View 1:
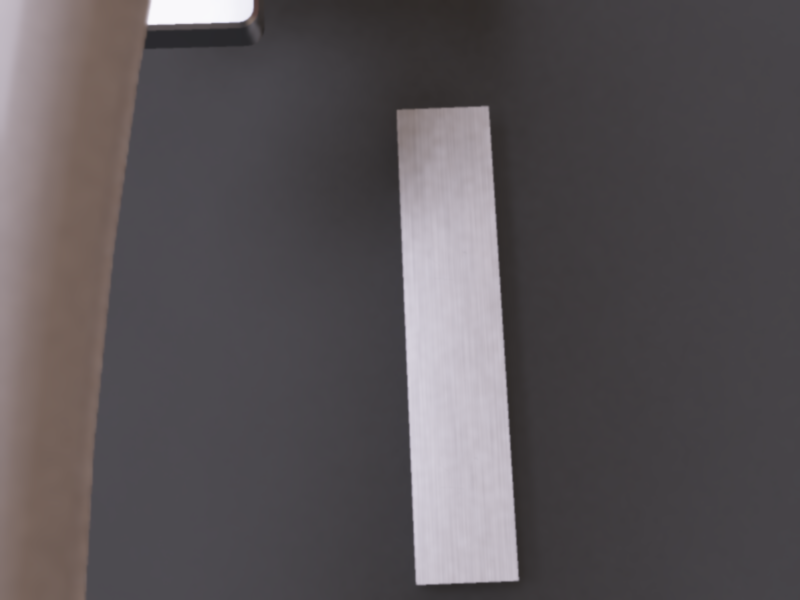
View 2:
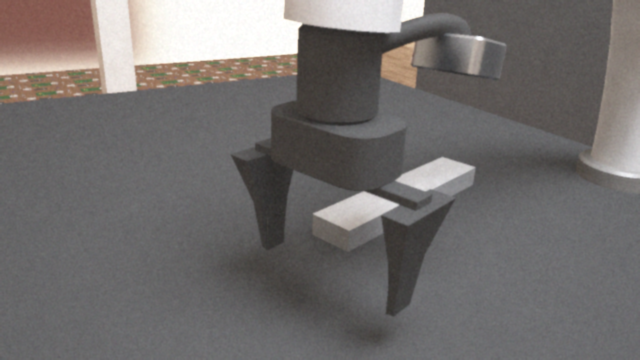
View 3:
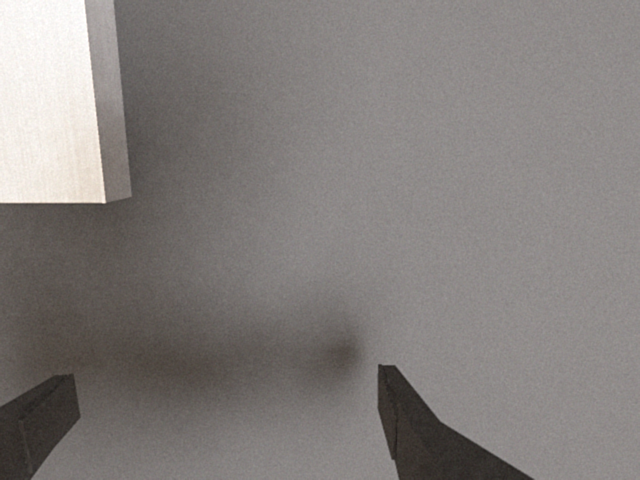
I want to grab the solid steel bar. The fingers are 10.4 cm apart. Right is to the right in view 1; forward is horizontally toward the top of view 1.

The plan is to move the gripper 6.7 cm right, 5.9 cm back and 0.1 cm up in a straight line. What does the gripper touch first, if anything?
Nothing
